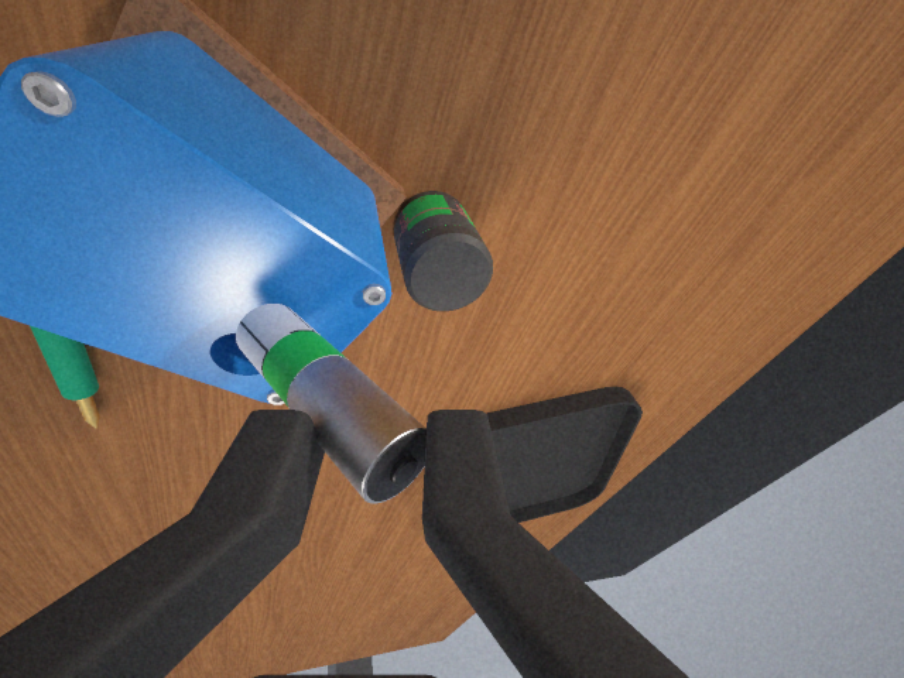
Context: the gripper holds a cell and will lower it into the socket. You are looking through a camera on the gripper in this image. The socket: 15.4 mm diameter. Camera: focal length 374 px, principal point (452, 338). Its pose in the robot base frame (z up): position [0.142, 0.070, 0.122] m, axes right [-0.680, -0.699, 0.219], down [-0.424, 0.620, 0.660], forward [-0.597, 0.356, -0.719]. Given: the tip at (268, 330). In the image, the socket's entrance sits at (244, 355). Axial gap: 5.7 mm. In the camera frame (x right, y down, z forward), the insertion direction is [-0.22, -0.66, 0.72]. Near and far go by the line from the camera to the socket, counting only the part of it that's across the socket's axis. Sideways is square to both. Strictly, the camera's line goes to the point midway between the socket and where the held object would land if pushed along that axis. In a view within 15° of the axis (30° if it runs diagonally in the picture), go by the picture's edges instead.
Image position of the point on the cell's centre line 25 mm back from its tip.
(322, 386)
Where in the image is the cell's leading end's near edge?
(270, 302)
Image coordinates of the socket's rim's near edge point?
(248, 333)
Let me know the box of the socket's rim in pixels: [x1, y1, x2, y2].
[209, 332, 276, 375]
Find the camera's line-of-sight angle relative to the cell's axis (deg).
35°
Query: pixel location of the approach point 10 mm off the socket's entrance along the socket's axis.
(236, 383)
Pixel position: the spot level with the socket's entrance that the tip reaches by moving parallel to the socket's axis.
(271, 315)
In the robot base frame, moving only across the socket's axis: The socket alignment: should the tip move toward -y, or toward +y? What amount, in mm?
+y, 15 mm
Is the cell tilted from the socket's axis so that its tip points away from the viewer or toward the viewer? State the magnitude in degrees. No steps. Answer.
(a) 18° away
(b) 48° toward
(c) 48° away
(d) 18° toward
a
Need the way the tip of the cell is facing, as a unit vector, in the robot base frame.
[0.33, 0.41, -0.85]
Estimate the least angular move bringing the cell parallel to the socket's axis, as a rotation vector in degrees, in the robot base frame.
[-25, 20, 0]
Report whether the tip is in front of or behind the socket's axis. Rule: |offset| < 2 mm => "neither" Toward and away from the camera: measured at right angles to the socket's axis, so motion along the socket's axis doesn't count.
In front
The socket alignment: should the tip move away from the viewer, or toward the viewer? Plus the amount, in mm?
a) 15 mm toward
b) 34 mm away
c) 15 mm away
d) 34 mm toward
c
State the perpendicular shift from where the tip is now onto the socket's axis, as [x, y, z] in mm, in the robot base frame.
[-0.9, 15.4, 0.0]
